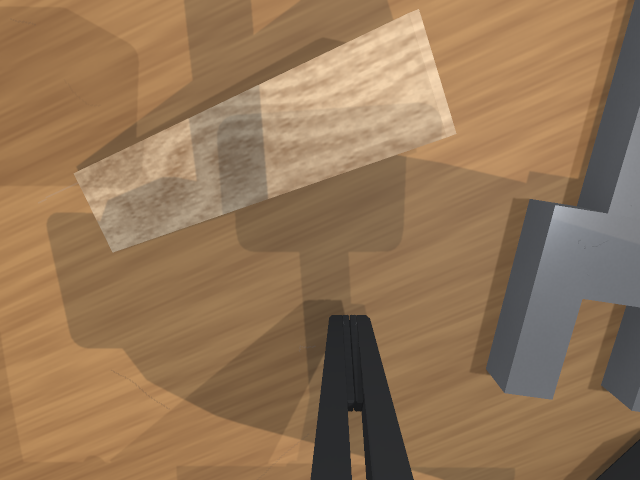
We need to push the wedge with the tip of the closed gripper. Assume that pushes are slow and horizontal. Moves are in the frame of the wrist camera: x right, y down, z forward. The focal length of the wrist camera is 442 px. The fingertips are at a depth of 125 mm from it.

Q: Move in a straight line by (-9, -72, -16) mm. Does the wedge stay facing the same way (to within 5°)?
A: No.
